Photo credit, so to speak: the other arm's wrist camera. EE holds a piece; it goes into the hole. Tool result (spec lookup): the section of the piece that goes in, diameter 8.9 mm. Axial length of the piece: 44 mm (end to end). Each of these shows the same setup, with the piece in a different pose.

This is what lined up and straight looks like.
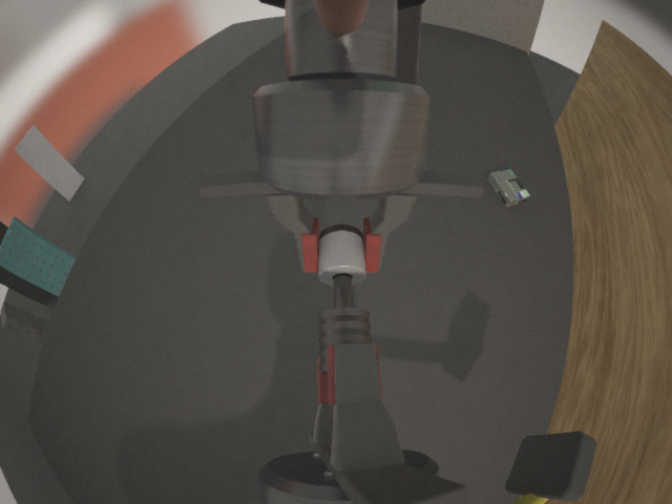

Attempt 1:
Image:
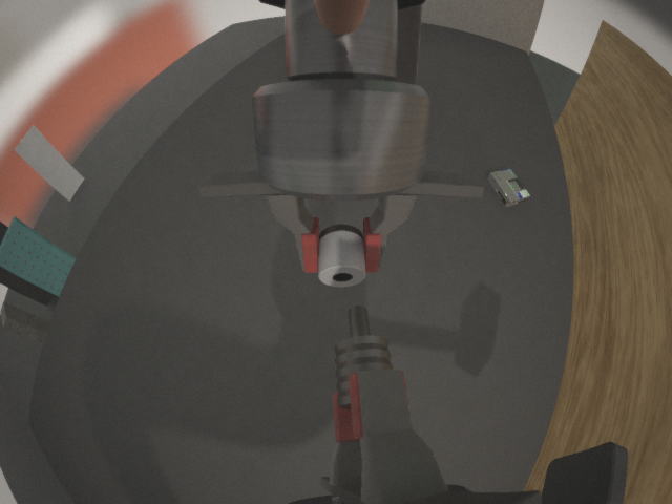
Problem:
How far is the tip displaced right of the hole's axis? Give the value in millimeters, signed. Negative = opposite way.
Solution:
6.3

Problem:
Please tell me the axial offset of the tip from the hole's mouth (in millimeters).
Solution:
16.6

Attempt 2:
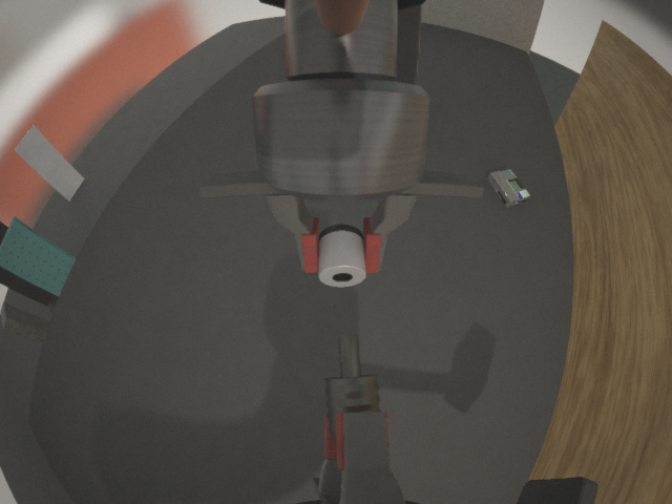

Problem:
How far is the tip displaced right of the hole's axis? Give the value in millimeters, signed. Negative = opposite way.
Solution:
1.4

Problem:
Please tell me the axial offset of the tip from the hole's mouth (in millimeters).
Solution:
28.8

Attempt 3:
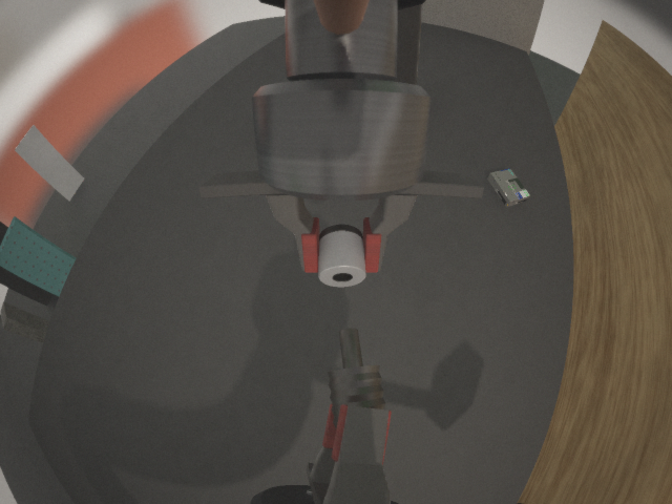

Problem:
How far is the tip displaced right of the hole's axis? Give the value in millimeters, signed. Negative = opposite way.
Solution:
1.6

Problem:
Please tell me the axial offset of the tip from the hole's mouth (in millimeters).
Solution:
25.4

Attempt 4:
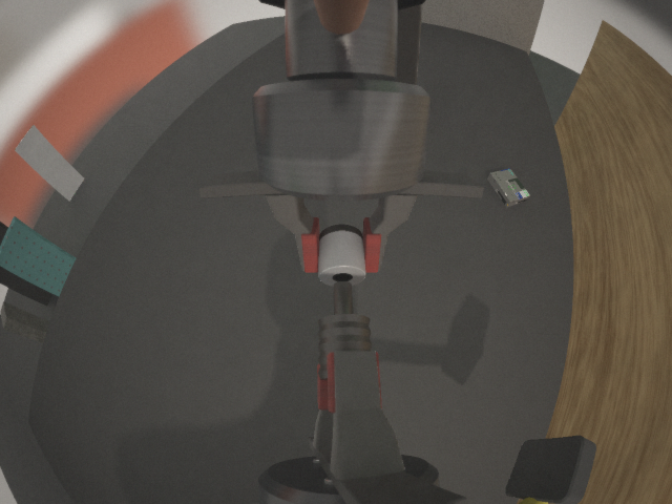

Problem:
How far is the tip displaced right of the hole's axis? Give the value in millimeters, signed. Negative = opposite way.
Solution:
-0.2

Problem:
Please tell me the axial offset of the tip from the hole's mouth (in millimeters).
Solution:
3.9
